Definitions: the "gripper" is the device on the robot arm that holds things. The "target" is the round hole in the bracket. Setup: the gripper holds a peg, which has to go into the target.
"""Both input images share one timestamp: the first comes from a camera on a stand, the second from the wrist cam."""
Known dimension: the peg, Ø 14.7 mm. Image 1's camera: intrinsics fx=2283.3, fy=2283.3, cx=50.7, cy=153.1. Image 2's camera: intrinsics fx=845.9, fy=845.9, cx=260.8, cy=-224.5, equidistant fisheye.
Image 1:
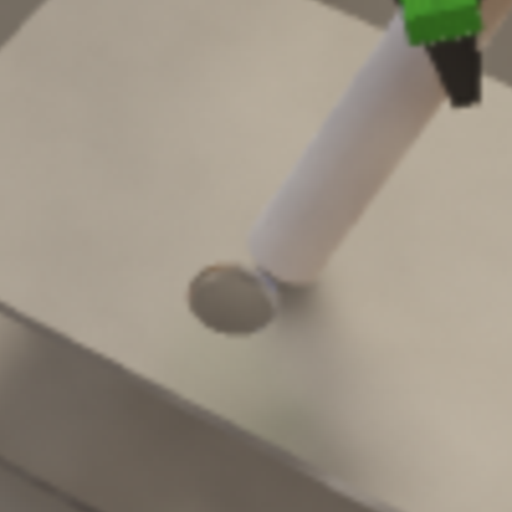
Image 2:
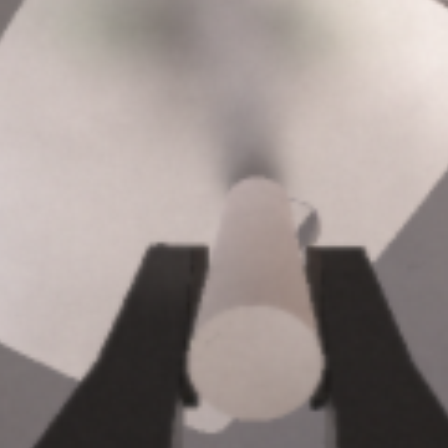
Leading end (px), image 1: (284, 252)
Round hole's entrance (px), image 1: (233, 298)
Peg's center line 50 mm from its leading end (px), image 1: (419, 59)
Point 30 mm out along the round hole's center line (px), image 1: (249, 187)
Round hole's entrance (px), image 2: (285, 229)
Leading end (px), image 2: (257, 209)
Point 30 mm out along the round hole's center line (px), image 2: (299, 307)
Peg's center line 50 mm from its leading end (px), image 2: (256, 265)
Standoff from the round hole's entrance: 5.0 mm
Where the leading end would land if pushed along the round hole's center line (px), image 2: (255, 197)
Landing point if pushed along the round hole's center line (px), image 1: (281, 270)
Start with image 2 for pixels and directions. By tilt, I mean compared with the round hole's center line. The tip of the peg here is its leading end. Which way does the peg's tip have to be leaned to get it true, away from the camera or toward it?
Toward
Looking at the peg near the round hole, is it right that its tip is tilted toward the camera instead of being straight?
No
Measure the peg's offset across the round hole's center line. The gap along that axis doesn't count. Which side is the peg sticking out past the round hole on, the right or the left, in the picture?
left
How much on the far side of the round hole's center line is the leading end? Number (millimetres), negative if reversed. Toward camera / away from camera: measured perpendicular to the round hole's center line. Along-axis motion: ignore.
-9.9
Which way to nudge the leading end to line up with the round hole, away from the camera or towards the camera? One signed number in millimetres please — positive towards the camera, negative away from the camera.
-9.9
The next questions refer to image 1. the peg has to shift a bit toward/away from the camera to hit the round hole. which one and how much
toward, 8.3 mm
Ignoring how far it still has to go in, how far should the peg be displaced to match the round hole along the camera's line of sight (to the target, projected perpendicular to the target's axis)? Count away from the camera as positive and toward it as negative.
-8.3 mm
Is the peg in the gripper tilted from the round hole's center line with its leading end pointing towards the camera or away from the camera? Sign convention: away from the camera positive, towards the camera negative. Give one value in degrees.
-8
